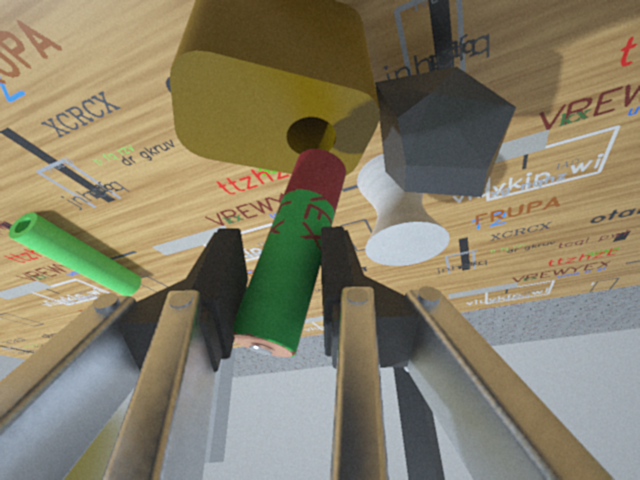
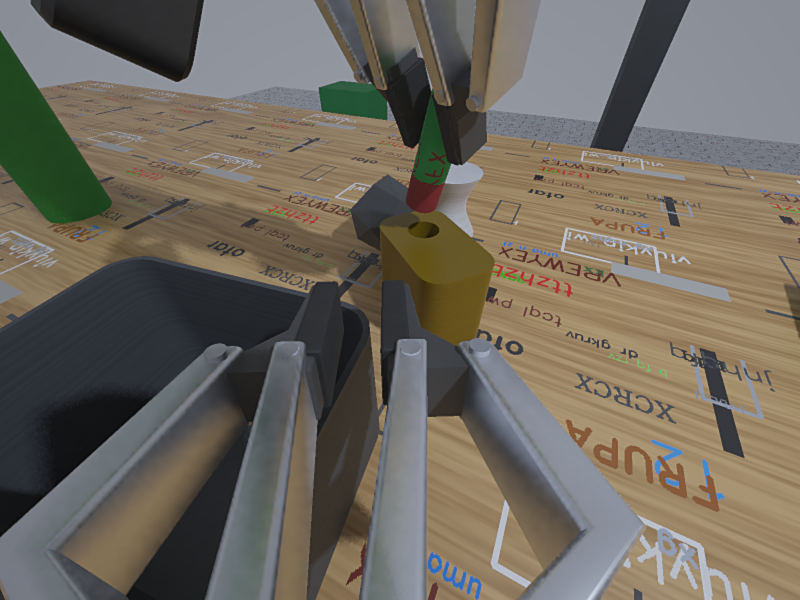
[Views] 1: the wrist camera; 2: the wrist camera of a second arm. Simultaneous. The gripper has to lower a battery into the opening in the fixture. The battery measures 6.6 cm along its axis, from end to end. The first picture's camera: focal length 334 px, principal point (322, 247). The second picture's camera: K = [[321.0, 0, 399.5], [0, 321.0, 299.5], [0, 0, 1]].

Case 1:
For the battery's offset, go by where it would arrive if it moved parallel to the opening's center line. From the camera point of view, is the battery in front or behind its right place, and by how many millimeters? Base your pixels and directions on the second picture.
Behind, 2.6 mm
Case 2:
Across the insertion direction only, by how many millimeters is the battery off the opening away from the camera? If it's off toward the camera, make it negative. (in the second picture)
+2.6 mm
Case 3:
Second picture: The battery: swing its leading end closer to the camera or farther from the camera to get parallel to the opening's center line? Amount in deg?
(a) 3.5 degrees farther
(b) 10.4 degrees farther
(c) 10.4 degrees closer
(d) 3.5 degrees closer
c
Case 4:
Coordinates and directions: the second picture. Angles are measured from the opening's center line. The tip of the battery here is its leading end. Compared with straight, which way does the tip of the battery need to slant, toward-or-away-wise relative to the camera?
Toward the camera
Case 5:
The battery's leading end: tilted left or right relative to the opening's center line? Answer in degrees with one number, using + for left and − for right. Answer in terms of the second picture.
11.7
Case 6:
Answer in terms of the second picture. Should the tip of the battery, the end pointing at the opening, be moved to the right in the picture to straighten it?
Yes
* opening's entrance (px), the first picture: (311, 138)
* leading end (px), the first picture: (321, 168)
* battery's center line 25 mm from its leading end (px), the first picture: (302, 224)
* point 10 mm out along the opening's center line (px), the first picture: (311, 156)
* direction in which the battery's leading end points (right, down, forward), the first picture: [0.24, -0.84, 0.49]
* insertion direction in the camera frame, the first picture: [-0.03, -0.85, 0.52]
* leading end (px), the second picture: (421, 203)
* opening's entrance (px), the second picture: (423, 229)
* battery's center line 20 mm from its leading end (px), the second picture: (430, 171)
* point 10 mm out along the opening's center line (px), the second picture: (424, 214)
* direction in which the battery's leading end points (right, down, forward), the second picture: [-0.19, 0.57, 0.80]
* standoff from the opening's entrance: 15.5 mm
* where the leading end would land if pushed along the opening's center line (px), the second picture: (419, 227)
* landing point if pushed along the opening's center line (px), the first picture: (320, 138)
